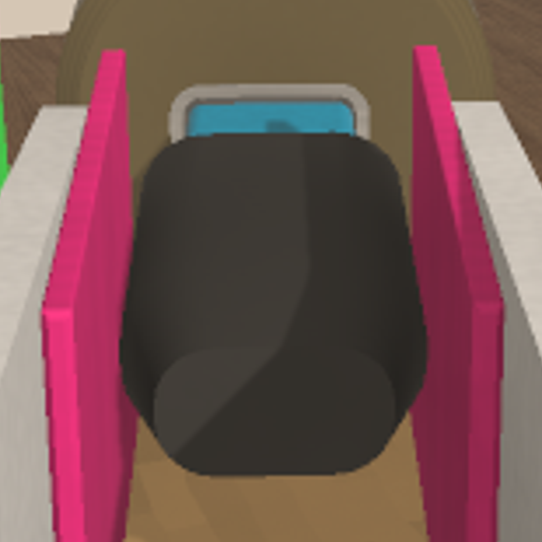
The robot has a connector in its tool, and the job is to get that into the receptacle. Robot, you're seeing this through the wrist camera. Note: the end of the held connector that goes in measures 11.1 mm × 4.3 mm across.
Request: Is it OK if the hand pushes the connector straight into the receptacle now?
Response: Yes. It's lined up and straight, so slide it straight in.
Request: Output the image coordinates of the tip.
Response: [270, 131]
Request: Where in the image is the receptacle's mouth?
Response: [269, 130]
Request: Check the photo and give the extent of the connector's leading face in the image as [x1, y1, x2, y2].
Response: [188, 101, 352, 161]
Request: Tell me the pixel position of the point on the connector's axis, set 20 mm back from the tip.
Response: [272, 258]
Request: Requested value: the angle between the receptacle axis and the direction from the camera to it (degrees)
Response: 22
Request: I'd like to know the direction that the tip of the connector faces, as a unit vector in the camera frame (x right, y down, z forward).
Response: [-0.03, -0.34, 0.94]
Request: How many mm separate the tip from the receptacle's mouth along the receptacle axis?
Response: 0.2 mm
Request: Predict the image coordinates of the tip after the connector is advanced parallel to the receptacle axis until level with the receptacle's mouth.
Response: [270, 130]
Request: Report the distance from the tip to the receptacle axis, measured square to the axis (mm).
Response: 0.1
